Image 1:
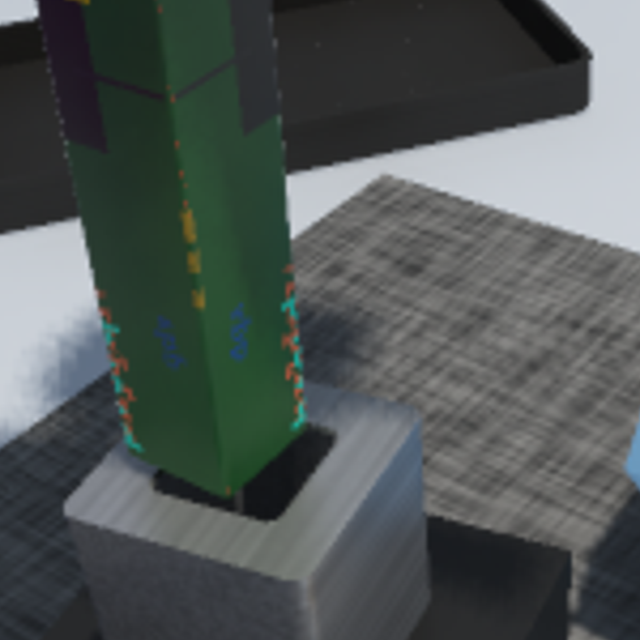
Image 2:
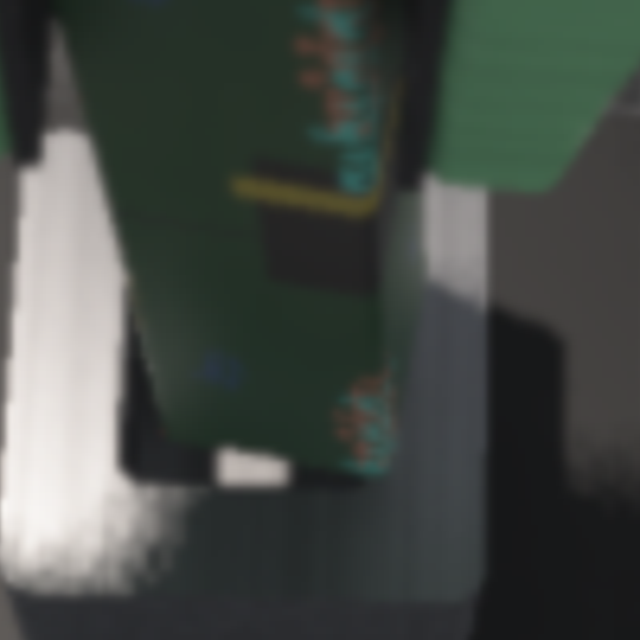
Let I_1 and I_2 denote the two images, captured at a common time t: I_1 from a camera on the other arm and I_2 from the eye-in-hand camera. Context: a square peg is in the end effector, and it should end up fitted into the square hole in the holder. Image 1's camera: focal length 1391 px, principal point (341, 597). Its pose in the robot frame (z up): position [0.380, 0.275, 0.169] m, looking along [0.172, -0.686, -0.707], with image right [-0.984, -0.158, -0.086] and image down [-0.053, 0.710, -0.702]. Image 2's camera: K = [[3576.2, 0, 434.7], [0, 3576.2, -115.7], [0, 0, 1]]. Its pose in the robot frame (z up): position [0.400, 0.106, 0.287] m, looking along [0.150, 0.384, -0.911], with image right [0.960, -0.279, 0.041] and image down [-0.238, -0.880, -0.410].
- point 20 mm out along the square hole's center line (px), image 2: (246, 257)
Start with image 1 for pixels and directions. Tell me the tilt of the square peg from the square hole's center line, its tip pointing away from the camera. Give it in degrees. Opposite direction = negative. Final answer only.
1
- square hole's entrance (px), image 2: (249, 361)
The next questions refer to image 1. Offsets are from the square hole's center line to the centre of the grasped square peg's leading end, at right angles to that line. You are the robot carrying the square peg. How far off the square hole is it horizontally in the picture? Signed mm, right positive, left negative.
-2 mm
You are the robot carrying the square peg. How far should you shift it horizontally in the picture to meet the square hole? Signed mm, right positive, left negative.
+2 mm
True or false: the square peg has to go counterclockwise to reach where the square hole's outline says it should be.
True.
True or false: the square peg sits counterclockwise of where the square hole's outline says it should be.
False.
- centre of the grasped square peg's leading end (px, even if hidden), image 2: (297, 354)
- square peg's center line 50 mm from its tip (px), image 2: (258, 49)
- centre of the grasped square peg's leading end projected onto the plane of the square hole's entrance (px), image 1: (220, 454)
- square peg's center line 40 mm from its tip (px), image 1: (165, 77)
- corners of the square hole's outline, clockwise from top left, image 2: (132, 240), (374, 247), (368, 485), (119, 478)
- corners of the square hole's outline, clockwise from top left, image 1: (219, 403), (340, 433), (274, 521), (147, 487)
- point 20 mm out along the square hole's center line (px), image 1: (216, 295)
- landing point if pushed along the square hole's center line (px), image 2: (297, 360)
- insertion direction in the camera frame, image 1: [0.09, 0.70, 0.71]
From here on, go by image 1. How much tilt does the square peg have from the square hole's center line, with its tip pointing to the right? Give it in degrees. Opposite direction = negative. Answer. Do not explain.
-2
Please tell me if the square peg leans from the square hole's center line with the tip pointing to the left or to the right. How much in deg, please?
left, 2 deg
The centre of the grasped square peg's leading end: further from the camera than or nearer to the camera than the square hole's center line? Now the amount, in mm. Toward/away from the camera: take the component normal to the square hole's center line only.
further, 2 mm
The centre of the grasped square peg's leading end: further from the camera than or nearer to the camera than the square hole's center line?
further
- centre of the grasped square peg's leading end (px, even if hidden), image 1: (218, 445)
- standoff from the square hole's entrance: 1 mm
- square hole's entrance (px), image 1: (245, 459)
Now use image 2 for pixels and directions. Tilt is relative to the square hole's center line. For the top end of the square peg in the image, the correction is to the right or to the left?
right
